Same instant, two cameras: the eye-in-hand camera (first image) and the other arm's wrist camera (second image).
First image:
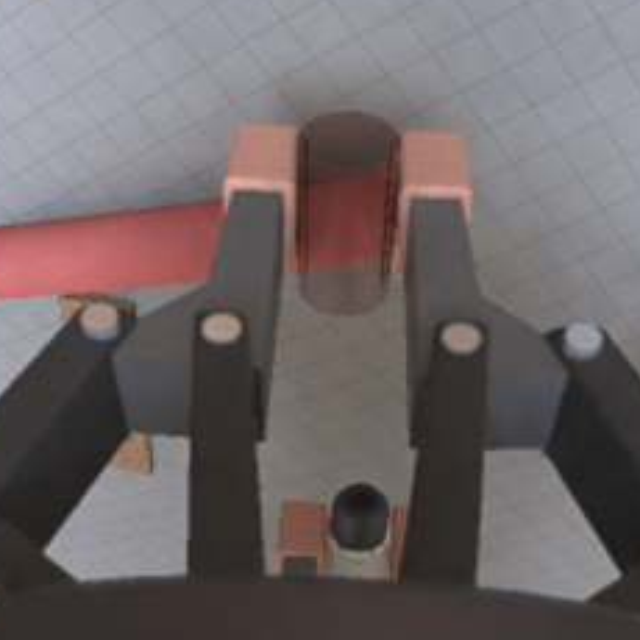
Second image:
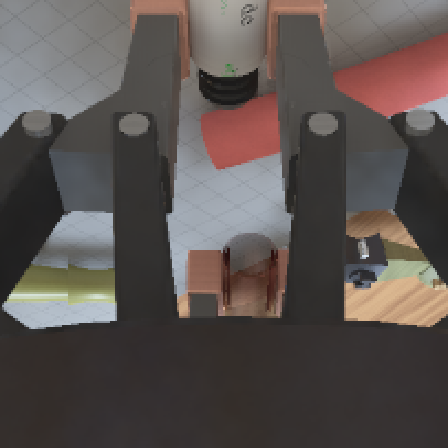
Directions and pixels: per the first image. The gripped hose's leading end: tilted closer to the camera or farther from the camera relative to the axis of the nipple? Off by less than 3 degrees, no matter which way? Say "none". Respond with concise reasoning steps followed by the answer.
If it were straight, the gripped hose would be seen about 45° from end-on
It's seen about 45° from end-on
Its back end leans 45 - 45 = 0°
Answer: none
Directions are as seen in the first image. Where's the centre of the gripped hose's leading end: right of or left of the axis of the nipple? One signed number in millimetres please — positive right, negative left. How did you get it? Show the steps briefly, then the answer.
Leading end at [343, 284], nipple at [361, 501]
Gap along the axis ≈ 69.4 mm
Pushed straight on, it lands at [335, 500]
Its miss has a component of 26.2 px left
Scale that way ≈ 4.59 px/mm
Offset = 26.2 / 4.59 = 5.7 mm
Answer: -5.7
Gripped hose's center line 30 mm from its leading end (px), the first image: [349, 142]
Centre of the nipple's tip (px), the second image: [228, 92]
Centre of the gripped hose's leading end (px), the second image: [250, 254]
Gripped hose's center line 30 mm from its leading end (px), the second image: [248, 300]
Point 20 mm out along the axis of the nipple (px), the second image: [228, 149]
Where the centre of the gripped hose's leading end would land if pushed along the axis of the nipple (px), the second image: [254, 92]
